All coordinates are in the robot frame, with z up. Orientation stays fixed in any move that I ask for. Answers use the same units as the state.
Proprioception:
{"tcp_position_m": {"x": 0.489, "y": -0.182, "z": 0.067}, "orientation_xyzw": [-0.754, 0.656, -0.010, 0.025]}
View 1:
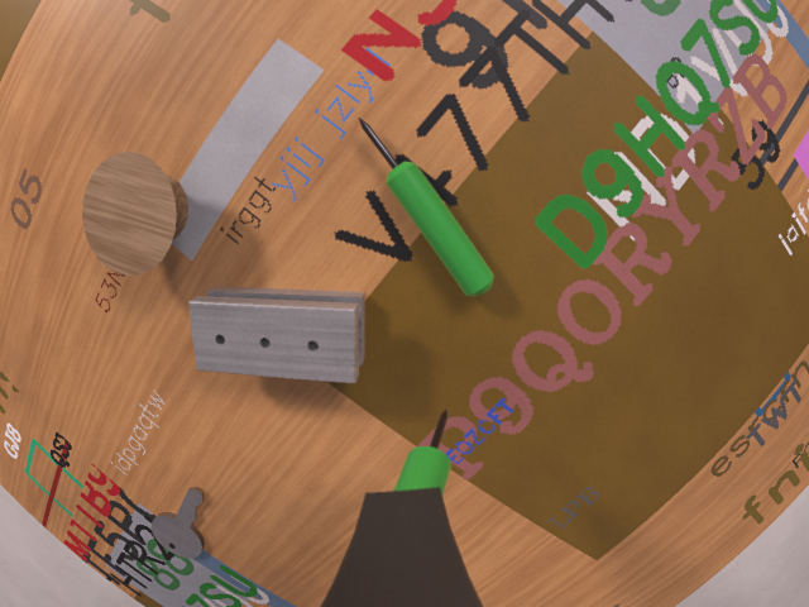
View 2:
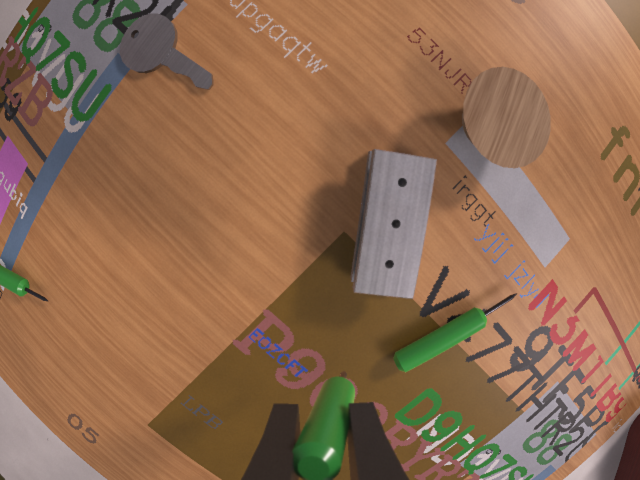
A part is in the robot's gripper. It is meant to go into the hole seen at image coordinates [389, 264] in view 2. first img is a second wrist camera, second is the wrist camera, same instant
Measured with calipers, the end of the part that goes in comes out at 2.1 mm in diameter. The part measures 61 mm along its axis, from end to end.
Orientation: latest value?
[-0.754, 0.656, -0.010, 0.025]

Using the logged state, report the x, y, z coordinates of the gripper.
{"x": 0.489, "y": -0.182, "z": 0.067}
